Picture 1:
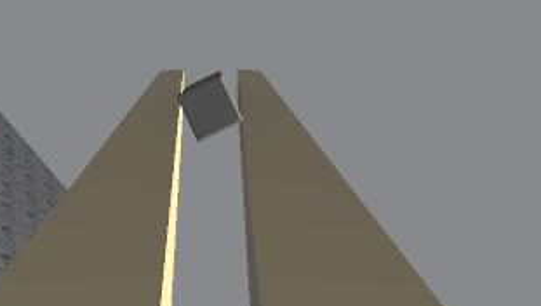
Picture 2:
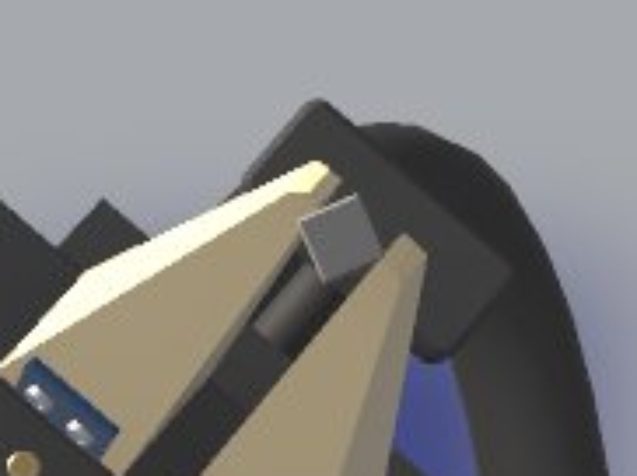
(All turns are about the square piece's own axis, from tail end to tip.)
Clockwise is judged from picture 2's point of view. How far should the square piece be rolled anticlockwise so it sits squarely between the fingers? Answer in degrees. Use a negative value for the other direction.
25.8
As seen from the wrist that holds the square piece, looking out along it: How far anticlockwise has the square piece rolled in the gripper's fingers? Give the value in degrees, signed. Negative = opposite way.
25.8
